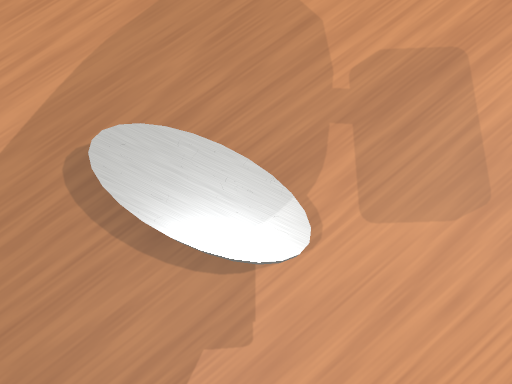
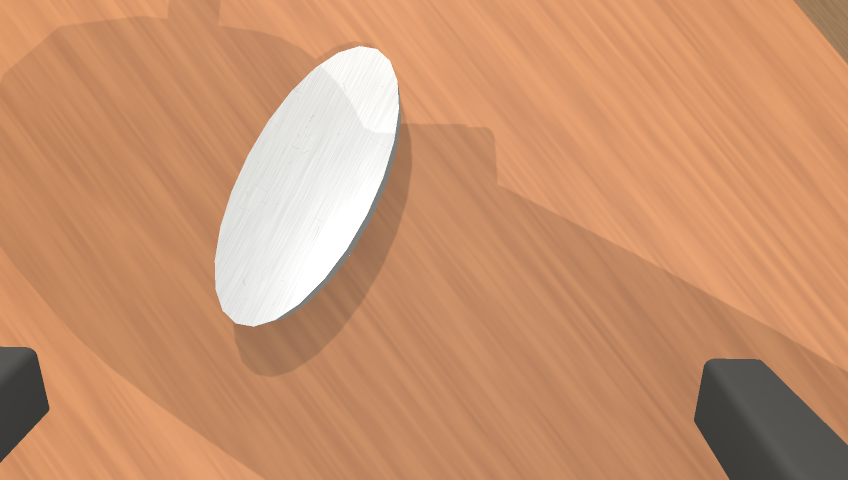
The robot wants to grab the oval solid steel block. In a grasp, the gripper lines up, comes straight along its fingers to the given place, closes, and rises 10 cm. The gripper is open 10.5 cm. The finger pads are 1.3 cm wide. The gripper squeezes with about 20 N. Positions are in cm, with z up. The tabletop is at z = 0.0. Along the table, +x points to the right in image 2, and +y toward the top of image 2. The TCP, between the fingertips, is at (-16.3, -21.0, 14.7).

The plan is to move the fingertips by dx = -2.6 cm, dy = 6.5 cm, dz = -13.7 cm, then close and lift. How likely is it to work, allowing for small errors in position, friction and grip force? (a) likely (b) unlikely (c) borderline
c
